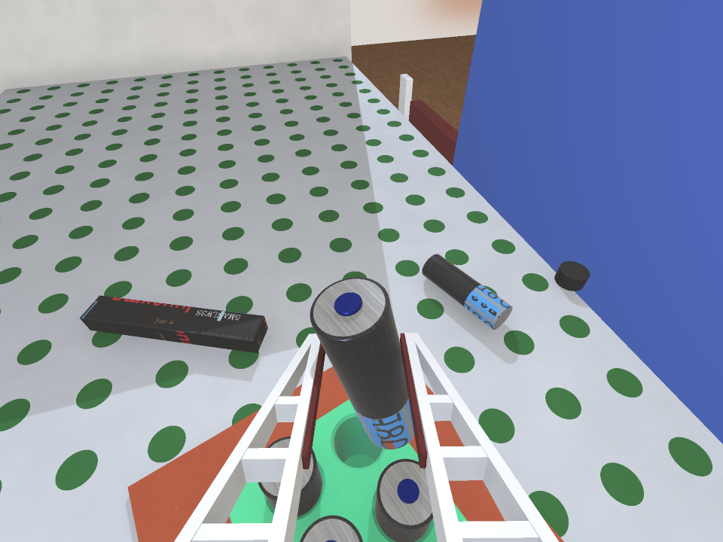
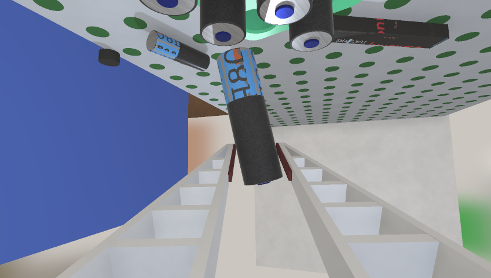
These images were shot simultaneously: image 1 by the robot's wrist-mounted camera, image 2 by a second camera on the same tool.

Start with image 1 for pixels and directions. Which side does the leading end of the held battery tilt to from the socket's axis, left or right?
right
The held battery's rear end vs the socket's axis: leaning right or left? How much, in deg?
left, 12°
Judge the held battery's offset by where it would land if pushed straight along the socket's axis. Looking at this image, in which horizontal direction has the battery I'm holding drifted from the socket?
To the right.
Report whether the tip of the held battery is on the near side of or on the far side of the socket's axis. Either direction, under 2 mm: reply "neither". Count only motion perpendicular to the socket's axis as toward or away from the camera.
neither
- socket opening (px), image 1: [358, 439]
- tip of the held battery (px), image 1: [391, 421]
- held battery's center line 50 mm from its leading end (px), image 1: [364, 349]
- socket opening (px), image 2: [257, 22]
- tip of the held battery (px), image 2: [234, 56]
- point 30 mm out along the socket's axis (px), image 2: [258, 73]
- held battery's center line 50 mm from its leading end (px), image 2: [255, 144]
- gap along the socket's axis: 20.5 mm
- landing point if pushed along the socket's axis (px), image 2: [234, 21]
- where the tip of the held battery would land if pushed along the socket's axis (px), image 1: [388, 441]
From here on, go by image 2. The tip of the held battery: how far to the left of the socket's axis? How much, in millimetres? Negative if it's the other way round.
12.9
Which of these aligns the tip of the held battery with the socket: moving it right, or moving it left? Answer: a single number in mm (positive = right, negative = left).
12.9
